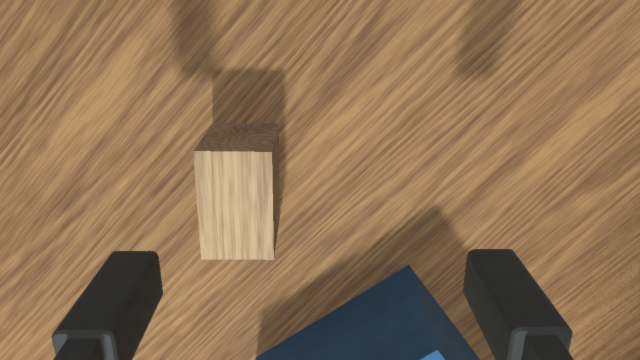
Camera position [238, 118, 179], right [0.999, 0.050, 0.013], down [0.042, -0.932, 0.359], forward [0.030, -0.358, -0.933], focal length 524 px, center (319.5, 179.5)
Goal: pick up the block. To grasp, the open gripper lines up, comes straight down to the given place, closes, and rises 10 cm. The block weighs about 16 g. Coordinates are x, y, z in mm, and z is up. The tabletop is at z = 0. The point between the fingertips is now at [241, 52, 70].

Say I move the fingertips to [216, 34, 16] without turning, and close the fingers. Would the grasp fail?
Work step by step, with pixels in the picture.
Open fingertips: [132, 232] and [343, 231]
Their height above the table: 16 mm
Way in: clear.
The fingers overlap it by 16 mm from their tips.
Width at the pads: 23 mm
Once gripped, the pads press on it head-on.
Weight: about 16 g
Center of mass: [241, 188], 17 mm horizontally from the middle of where it's gripped
The pads can hold that.
Answer: No

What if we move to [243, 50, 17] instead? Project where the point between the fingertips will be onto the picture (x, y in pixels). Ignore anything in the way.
[319, 194]

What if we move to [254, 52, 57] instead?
[362, 249]

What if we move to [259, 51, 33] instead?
[371, 215]

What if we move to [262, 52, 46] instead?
[385, 231]

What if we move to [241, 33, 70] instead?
[310, 338]

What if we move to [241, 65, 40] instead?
[315, 179]

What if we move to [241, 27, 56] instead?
[309, 325]

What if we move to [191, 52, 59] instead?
[117, 244]
